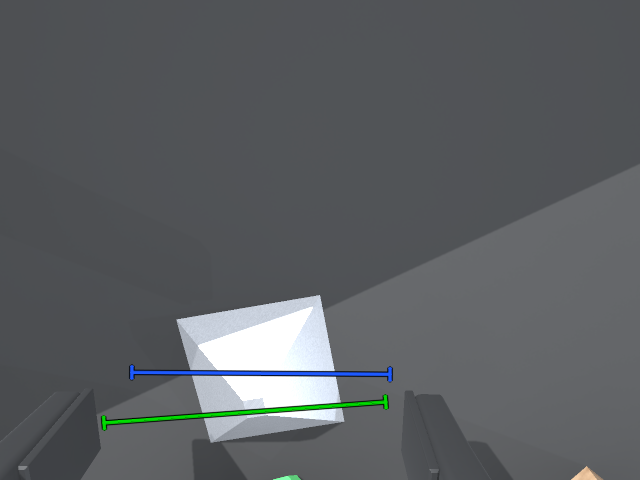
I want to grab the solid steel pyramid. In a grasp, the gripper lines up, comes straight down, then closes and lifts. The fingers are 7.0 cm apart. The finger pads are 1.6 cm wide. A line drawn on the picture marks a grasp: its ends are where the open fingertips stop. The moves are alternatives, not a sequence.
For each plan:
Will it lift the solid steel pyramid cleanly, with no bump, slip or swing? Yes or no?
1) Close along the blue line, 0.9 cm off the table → No
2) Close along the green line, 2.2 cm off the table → No
